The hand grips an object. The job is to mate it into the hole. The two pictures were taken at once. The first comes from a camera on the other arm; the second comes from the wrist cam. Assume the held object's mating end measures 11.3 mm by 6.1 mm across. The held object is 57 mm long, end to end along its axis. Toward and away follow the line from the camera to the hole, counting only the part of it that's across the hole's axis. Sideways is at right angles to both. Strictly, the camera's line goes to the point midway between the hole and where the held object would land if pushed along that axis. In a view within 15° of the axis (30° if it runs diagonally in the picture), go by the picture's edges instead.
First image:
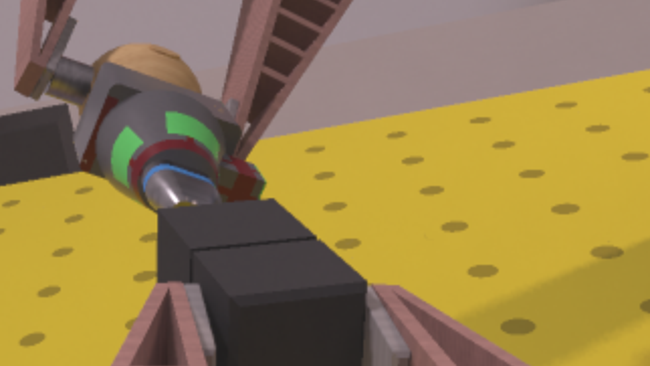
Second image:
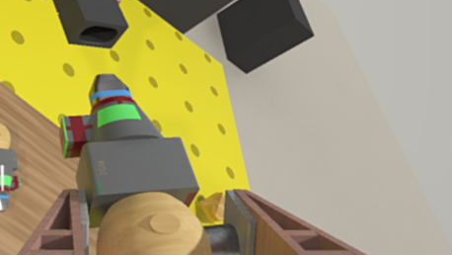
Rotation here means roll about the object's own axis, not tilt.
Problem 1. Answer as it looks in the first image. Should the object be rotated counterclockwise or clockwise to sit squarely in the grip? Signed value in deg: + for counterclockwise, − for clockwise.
-6
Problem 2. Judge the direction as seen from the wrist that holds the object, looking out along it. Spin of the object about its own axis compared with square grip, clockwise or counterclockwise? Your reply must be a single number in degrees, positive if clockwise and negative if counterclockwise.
6
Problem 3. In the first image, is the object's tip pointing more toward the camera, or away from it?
Toward
